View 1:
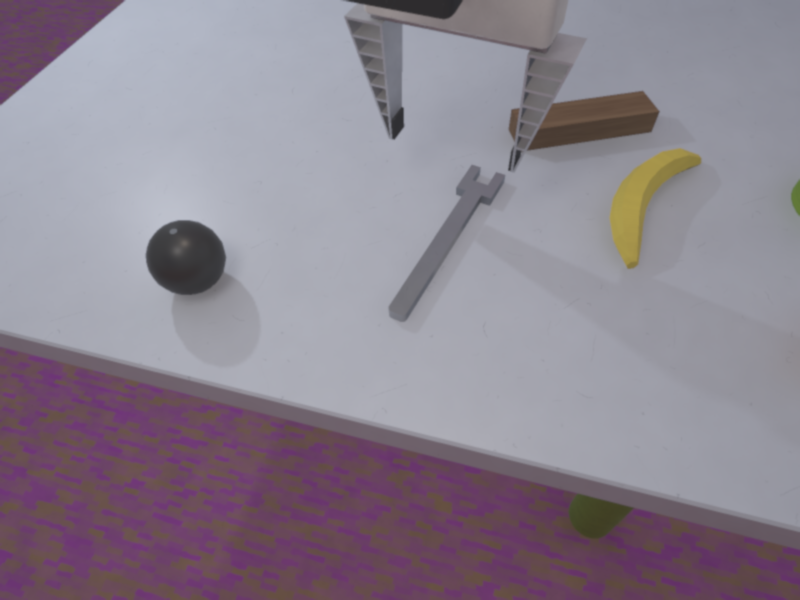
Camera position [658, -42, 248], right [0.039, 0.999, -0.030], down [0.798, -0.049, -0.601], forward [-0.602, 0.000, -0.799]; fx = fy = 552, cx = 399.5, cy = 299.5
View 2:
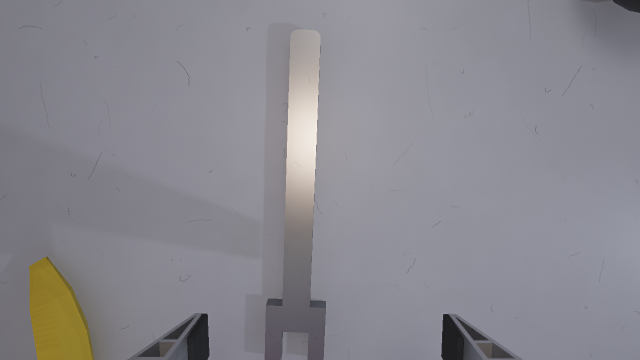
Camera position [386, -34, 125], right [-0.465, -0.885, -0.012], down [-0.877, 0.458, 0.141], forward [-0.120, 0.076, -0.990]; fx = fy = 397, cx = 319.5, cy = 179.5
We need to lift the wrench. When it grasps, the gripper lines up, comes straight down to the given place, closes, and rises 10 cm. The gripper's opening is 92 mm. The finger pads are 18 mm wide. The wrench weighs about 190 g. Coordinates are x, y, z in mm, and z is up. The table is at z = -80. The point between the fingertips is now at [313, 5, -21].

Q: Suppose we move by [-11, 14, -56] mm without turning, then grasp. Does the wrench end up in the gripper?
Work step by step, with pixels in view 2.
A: Open fingertips: [227, 308] and [397, 308]
Their height above the table: 3 mm
Way in: clear.
The fingers overlap it by 6 mm from their tips.
Width at the pads: 31 mm
Once gripped, the pads press on it head-on.
Weight: about 190 g
Center of mass: [299, 220], 49 mm horizontally from the middle of where it's gripped
The pads can hold that.
Answer: Yes
